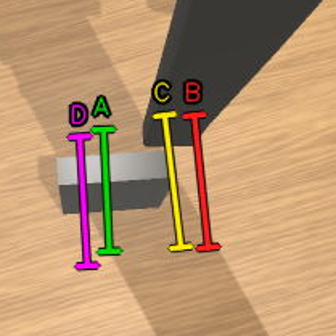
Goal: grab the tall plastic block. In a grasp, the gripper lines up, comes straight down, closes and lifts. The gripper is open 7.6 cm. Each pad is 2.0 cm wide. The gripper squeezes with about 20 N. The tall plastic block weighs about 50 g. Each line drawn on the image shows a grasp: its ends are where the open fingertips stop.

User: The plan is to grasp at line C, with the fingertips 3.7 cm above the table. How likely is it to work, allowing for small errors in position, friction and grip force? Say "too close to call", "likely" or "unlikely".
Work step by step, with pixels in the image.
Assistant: Open fingertips: (164, 115) and (181, 247)
Way in: clear.
The fingers overlap it by 2.8 cm from their tips.
Width at the pads: 1.4 cm
Once gripped, the pads press on it head-on.
Weight: about 50 g
Center of mass: (113, 185), 2.8 cm horizontally from the middle of where it's gripped
The pads can hold that.
Answer: likely
